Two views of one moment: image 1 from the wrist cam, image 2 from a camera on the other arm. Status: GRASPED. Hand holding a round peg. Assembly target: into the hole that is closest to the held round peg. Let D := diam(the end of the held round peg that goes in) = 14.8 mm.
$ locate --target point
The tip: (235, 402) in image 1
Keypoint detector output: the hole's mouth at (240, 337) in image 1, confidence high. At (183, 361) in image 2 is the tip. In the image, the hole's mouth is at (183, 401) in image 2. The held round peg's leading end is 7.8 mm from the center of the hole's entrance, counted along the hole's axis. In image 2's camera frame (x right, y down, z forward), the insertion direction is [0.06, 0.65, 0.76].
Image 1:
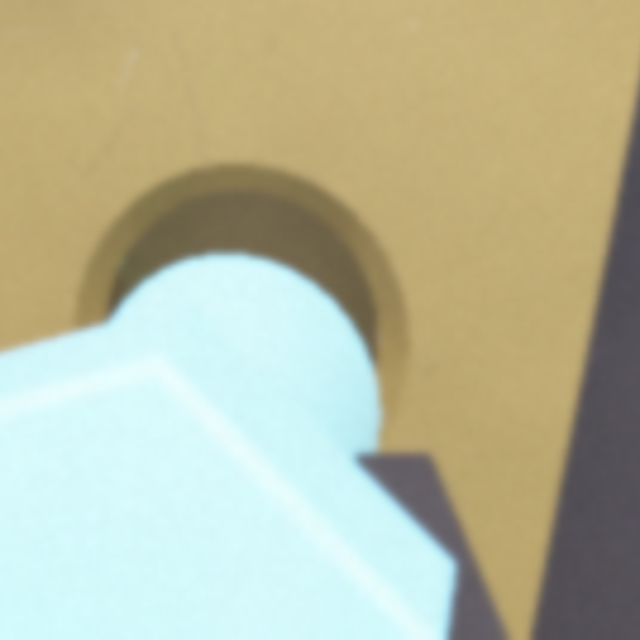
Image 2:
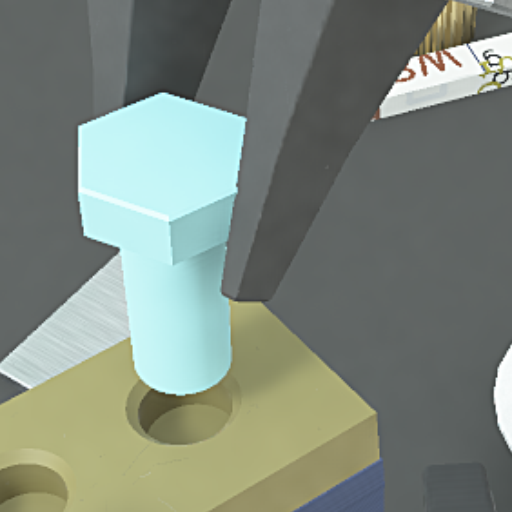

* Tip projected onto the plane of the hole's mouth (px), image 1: (241, 366)
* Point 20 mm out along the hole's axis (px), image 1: (220, 434)
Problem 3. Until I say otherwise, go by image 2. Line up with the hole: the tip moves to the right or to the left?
Left
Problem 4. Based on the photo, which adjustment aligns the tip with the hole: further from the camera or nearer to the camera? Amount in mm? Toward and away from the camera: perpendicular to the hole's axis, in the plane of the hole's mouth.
Nearer, 1.0 mm
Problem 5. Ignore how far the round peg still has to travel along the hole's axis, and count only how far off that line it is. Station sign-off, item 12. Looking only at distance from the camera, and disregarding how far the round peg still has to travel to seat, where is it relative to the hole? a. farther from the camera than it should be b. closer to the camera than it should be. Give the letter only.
a
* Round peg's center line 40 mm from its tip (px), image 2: (165, 155)
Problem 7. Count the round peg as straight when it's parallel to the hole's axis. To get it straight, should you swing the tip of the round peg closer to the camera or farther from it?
closer
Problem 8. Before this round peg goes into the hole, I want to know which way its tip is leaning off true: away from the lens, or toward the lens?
Away from the lens
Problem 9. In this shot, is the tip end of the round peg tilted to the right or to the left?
It's tilted to the left.
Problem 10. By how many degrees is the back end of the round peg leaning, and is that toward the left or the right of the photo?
4.7°, toward the right.
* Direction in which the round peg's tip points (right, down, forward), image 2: [-0.03, 0.63, 0.78]
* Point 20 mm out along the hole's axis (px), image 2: (163, 309)
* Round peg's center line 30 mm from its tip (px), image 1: (131, 623)
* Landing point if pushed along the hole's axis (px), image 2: (190, 396)
